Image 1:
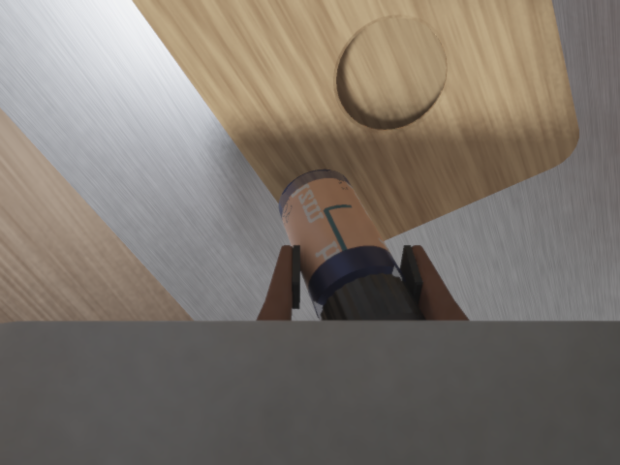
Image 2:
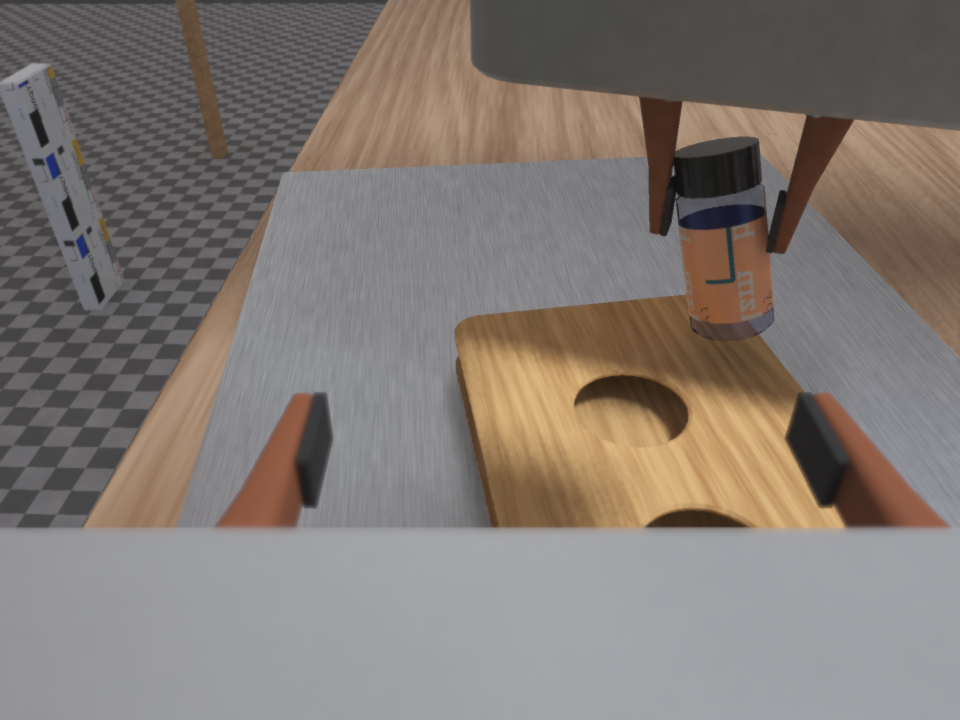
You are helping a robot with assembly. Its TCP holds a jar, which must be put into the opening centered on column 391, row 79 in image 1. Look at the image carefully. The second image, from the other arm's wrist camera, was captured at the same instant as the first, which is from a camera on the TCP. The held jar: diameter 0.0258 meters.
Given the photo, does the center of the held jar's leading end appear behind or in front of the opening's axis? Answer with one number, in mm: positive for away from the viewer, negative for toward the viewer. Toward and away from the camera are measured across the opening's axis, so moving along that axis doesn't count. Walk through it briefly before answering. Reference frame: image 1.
Image 1: leading end at (313, 197), opening at (391, 79)
Image 2: leading end at (732, 327), opening at (631, 405)
Let g be the gap along the axis, d the offset away from image 1's camera, and s the offset to the right in image 1
s ≈ -32.7 mm
In image 1 it looks 18.7 mm out along the axis: 0.33 g + 0.89 d + 0.33 s = 18.7
In image 2 it looks 30.0 mm out along the axis: 0.77 g + 0.63 d - 0.09 s = 30.0
Solving: g = 11.5 mm, d = 28.9 mm
Answer: 28.9
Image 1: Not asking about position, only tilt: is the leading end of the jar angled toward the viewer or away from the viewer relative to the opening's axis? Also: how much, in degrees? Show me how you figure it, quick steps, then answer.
If it were straight, the jar would be seen about 31° from end-on
It's seen about 43° from end-on
Its back end leans 43 - 31 = 12° away from the viewer, so its leading end points toward the viewer
Answer: Toward, 12 deg
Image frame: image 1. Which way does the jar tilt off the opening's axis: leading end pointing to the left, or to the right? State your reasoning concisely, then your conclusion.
Leading end at (313, 197)
50 mm back along its center line: (369, 316)
If it were straight, that would be at (317, 302)
The difference has a component of 45.0 px to the right
At about 3.93 px/mm, that's 45.0 / 3.93 = 11.5 mm
Its back end leans asin(11.5 / 50) = 13° that way, so its leading end points to the left
Answer: Left
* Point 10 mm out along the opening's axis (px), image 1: (397, 89)
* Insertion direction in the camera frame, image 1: [0.00, -0.58, 0.82]
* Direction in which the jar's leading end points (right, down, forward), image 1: [-0.28, -0.67, 0.69]
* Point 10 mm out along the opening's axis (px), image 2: (634, 380)
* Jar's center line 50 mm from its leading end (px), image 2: (717, 173)
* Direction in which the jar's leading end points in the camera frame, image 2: [0.21, 0.90, 0.38]
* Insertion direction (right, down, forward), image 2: [0.01, 0.80, 0.60]
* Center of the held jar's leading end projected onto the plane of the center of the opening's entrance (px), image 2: (725, 355)
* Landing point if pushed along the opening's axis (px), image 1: (313, 180)
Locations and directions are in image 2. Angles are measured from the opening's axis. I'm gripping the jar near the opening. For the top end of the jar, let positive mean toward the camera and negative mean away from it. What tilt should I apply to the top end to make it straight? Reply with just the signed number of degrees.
10
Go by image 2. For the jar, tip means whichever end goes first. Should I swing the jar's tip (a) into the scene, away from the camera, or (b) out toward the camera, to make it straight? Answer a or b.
a
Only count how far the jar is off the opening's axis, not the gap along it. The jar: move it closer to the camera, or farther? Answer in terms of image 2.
Closer
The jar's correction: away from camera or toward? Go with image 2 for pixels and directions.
Toward the camera.
